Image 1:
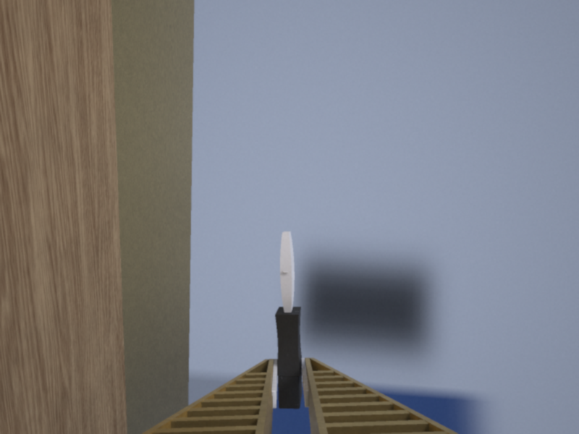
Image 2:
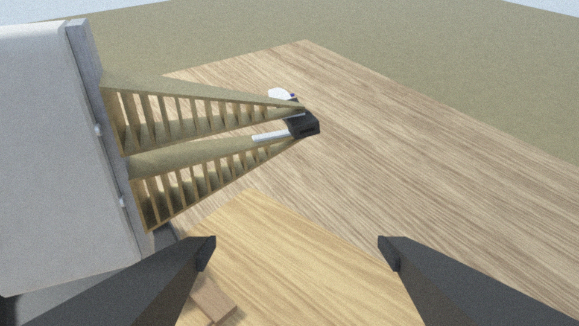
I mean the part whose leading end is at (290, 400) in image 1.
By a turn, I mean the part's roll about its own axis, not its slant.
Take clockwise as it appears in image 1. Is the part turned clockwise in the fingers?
yes
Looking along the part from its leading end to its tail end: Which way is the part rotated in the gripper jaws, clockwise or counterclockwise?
counterclockwise
